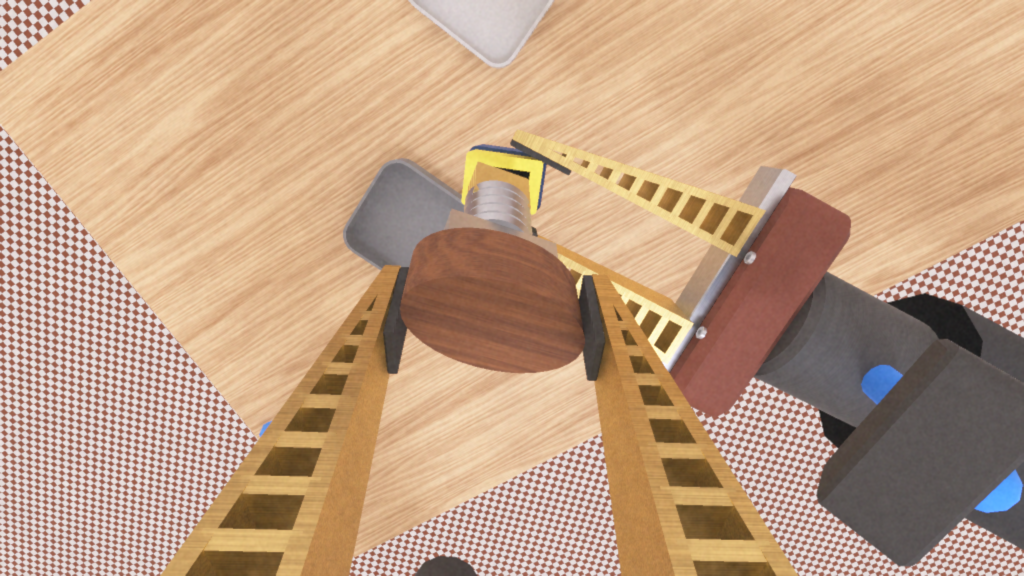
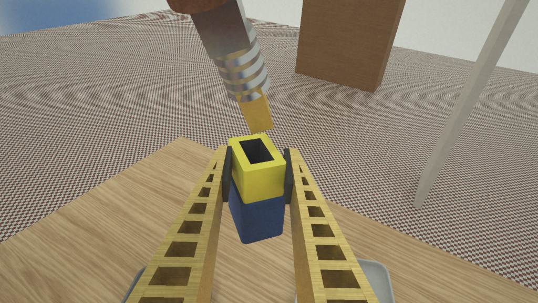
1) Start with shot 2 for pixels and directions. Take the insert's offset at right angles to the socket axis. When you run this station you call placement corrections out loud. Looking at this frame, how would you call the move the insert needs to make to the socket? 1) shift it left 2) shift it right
1

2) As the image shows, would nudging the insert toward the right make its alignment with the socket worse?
Yes

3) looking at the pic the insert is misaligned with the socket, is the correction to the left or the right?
to the left

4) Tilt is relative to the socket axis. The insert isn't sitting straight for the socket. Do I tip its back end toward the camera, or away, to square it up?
Away

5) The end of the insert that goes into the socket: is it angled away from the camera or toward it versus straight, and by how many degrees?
Away from the camera, 13°

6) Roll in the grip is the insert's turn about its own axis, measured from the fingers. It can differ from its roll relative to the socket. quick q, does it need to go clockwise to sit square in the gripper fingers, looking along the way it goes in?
no

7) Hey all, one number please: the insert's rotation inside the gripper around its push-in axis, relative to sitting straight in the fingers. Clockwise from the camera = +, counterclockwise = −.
18°

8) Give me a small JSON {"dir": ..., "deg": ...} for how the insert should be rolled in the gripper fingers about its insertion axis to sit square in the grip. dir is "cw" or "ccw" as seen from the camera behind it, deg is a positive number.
{"dir": "ccw", "deg": 18}

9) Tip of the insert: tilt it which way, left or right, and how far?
17° to the left

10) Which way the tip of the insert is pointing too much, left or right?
It points too much to the right.

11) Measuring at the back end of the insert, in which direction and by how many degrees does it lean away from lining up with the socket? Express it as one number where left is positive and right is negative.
+17°

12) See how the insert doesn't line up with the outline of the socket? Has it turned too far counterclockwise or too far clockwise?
clockwise

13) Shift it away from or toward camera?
Toward

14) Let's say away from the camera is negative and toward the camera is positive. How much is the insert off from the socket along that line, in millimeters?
-0.8 mm
